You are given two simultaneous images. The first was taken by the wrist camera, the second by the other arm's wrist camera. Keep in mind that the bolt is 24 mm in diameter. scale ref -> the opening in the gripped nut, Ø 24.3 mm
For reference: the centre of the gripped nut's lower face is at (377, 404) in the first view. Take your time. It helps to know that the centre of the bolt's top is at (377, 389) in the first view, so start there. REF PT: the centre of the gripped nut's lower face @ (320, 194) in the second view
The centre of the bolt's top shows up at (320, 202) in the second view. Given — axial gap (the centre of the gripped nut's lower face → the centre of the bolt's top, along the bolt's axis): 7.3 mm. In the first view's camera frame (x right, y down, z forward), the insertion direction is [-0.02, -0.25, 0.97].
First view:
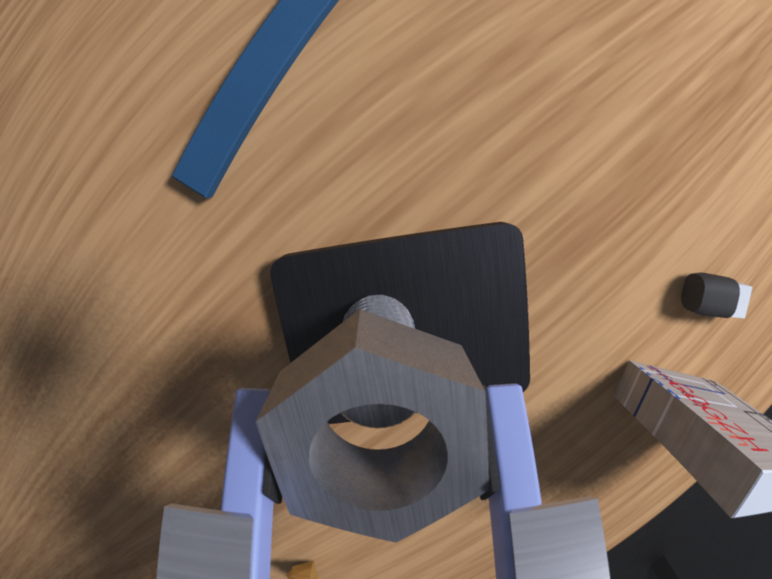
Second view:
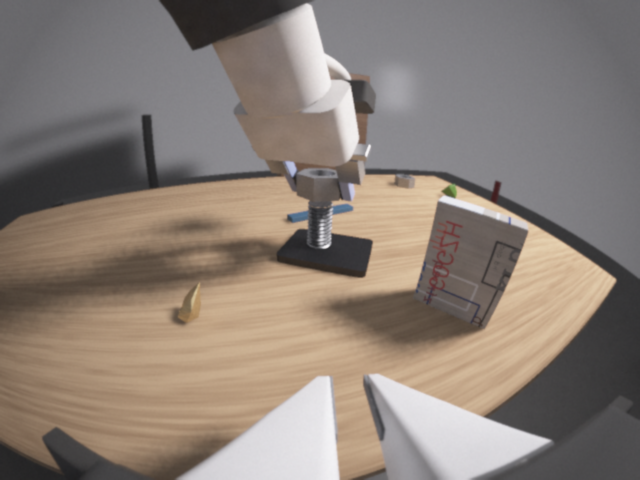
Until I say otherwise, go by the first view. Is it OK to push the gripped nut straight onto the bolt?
Yes. It's lined up and straight, so slide it straight on.

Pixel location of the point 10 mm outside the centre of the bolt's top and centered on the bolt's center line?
(377, 411)

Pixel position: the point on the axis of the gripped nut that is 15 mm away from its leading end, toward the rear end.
(378, 445)

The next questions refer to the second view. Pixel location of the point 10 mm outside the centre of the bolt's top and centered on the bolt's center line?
(320, 191)

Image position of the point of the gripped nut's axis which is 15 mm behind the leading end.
(321, 178)

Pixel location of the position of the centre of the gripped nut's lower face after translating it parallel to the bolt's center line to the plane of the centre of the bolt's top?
(320, 202)

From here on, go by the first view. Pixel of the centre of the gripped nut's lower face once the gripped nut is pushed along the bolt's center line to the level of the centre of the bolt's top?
(377, 389)

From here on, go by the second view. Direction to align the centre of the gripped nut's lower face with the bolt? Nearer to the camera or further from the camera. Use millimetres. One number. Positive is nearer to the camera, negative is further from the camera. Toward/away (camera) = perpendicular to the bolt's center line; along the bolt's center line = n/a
0.0
